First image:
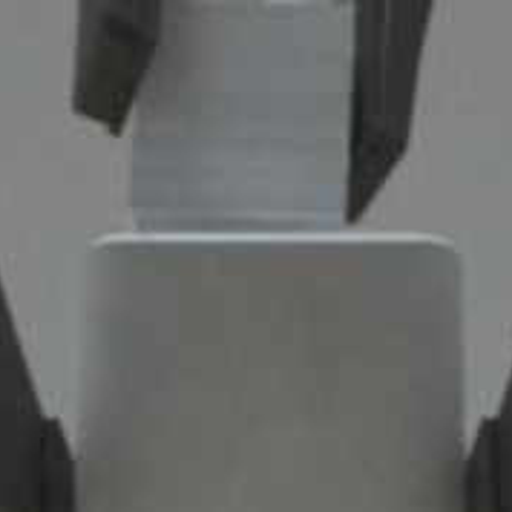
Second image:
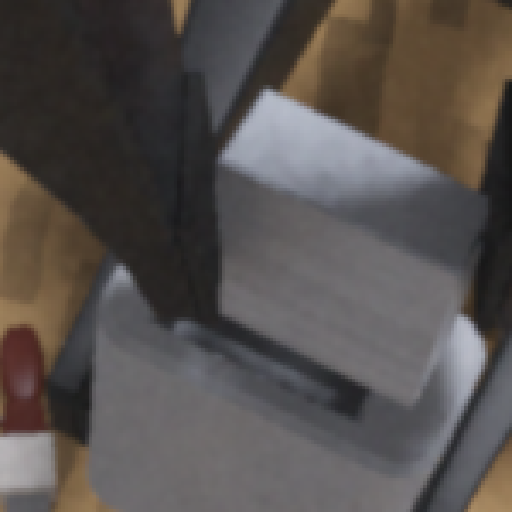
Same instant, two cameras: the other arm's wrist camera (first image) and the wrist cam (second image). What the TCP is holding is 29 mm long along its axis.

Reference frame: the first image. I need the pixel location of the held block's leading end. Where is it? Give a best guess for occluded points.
(238, 238)
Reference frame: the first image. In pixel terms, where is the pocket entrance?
(286, 291)
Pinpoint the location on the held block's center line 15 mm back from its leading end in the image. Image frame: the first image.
(244, 130)
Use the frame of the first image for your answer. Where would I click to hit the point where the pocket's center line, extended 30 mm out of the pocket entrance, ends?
(286, 69)
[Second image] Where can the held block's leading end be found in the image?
(328, 325)
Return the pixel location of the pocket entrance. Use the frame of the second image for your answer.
(273, 332)
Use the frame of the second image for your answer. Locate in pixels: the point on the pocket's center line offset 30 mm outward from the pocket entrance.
(313, 189)
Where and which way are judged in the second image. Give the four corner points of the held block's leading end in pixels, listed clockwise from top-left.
(250, 248), (443, 343), (409, 406), (212, 307)
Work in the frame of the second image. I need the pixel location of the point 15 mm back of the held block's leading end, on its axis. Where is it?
(343, 257)
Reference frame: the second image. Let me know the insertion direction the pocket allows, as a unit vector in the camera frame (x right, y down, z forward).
[-0.16, 0.39, 0.90]
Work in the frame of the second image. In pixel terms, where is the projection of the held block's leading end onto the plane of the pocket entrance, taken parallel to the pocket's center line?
(317, 355)
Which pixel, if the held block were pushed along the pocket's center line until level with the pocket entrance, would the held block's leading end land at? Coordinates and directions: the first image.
(238, 292)
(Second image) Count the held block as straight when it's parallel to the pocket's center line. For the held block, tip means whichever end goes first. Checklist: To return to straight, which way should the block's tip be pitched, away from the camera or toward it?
The tip should be pitched 2° toward the camera.
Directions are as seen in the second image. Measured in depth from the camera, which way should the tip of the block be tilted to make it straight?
Toward the camera
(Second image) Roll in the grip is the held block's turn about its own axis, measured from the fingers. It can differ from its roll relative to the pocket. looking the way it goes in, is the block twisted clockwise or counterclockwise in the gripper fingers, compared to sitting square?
clockwise
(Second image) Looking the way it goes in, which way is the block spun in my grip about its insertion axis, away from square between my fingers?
Clockwise
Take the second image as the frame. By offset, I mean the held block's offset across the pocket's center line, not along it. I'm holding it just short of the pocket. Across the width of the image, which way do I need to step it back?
To the left.
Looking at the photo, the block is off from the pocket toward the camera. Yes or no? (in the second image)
Yes
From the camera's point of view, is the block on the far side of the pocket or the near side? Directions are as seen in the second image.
The near side
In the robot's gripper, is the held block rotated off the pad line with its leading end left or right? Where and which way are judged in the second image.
left
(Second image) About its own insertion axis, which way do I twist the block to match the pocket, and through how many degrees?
Counterclockwise, through 3 degrees.
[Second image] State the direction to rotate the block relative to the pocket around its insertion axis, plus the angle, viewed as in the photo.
counterclockwise, 3°
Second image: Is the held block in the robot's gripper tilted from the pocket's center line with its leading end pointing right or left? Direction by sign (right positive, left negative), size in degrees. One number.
3
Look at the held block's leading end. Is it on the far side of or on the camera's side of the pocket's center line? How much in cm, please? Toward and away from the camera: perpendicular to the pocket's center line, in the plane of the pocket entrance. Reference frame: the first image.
far side, 0.02 cm
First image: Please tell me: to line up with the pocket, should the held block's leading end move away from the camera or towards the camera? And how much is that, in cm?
towards, 0.02 cm
